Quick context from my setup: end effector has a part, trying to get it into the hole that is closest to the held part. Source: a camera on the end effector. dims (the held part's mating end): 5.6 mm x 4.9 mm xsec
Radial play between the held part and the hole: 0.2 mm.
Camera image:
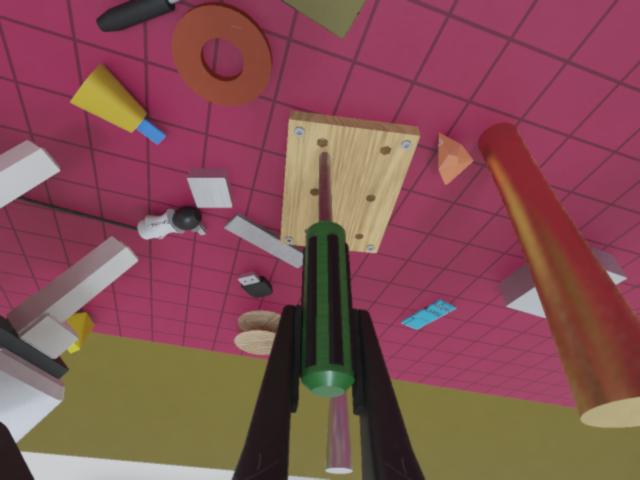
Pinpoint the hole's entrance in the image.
(322, 142)
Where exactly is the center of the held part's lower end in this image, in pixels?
(324, 155)
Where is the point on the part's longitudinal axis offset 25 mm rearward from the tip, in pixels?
(325, 191)
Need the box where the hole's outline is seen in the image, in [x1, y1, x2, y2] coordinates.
[316, 137, 328, 147]
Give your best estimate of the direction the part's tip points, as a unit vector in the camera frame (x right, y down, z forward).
[0.00, -0.76, 0.65]
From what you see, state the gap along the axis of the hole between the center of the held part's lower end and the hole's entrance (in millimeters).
11.3
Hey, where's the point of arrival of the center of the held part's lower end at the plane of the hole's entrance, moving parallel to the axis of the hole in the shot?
(325, 142)
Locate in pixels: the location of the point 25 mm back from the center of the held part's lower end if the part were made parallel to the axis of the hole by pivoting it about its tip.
(323, 190)
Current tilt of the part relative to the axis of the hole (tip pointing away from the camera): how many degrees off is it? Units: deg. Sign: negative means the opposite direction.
-1
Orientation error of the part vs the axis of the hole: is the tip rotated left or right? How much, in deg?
1° left
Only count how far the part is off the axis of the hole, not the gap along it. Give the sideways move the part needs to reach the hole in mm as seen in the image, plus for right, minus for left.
-1.3 mm
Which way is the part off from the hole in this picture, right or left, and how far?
Right, 1.3 mm
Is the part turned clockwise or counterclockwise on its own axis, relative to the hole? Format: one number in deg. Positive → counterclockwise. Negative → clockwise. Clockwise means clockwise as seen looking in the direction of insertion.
-19
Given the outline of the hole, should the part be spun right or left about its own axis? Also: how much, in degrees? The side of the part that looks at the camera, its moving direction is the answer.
19° left
